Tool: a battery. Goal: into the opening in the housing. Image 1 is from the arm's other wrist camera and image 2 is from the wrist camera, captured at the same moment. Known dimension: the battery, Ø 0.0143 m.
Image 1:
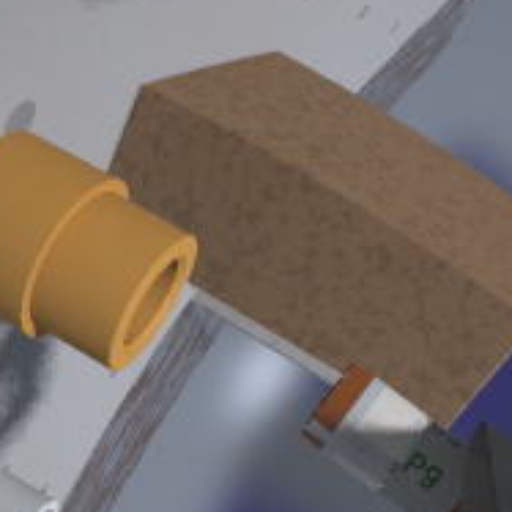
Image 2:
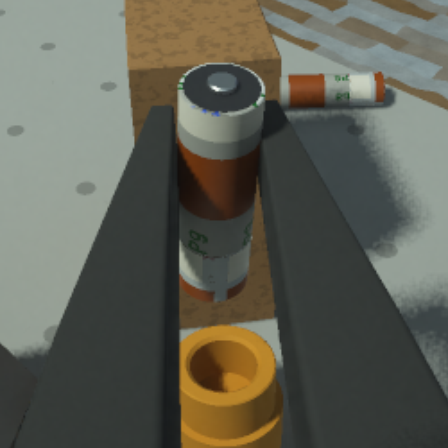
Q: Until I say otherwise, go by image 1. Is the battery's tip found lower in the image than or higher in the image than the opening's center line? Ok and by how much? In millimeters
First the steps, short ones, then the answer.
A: Tip at (326, 397), opening at (155, 305)
Gap along the axis ≈ 31.2 mm
Pushed straight in, it lands at (158, 297)
Its miss has a component of 8.6 px toward the top of the picture
Scale that way ≈ 6.5 px/mm
Offset = 8.6 / 6.5 = 1.3 mm
Final answer: 1.3 mm higher
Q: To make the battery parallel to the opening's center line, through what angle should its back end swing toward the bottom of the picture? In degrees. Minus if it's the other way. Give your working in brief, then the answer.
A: Tip at (326, 397)
20 mm back along its center line: (427, 473)
If it were straight, that would be at (433, 463)
The difference has a component of 11.6 px toward the bottom of the picture
At about 6.29 px/mm, that's 11.6 / 6.29 = 1.8 mm
Its back end leans asin(1.8 / 20) = 5° that way, so its tip points toward the top of the picture
Final answer: -5
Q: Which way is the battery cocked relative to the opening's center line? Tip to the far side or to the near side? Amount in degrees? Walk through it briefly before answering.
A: Tip at (326, 397)
20 mm back along its center line: (427, 473)
If it were straight, that would be at (433, 463)
The difference has a component of 1.1 px to the near side
At about 1.25 px/mm, that's 1.1 / 1.25 = 0.9 mm
Its back end leans asin(0.9 / 20) = 3° that way, so its tip points to the far side
Final answer: 3° to the far side
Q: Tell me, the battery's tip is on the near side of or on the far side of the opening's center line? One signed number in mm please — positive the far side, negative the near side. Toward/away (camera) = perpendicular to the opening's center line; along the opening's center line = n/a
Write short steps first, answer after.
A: Image 1: tip at (326, 397), opening at (155, 305)
Image 2: tip at (212, 275), opening at (223, 363)
Let g be the gap along the axis, d the offset away from image 1's camera, and s the offset downward in image 1
s ≈ -1.3 mm
In image 1 it looks 30.0 mm out along the axis: 0.97 g + 0.25 d = 30.0
In image 2 it looks 18.4 mm out along the axis: 0.59 g + 0.7 d - 0.41 s = 18.4
Solving: g = 31.1 mm, d = -0.7 mm
Final answer: -0.7
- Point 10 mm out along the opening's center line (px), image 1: (207, 335)
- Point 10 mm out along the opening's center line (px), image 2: (222, 337)
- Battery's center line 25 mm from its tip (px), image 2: (216, 192)
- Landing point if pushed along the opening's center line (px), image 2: (216, 363)
